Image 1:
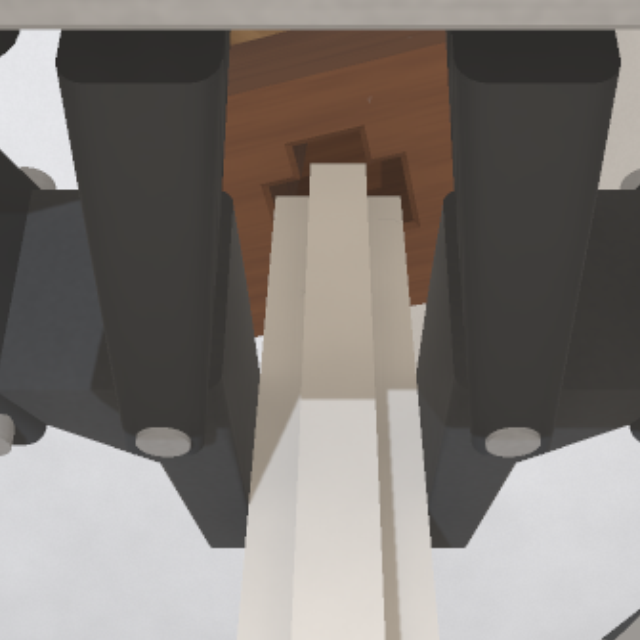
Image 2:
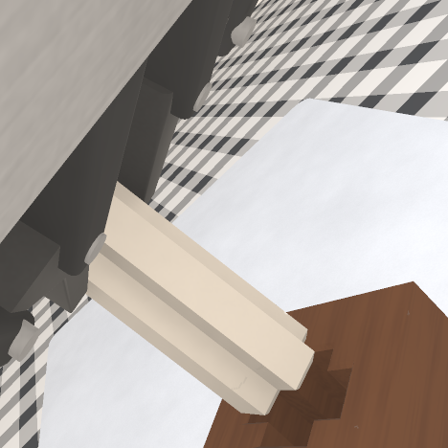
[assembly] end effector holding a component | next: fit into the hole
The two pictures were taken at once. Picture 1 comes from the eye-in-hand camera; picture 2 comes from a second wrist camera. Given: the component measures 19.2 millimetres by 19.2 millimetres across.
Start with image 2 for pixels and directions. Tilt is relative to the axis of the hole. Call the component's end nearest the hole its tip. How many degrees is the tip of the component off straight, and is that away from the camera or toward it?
8°, toward the camera

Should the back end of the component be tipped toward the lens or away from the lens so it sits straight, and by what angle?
Toward the lens, 8°

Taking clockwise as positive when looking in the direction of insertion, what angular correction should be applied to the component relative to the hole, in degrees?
-14°

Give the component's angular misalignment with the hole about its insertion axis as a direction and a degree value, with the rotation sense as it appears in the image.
clockwise 14 deg

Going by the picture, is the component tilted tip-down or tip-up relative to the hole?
tip-up

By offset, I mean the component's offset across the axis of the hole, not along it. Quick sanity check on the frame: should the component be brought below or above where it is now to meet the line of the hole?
Below

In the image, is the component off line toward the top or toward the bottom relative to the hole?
Toward the top

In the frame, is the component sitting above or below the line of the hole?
Above
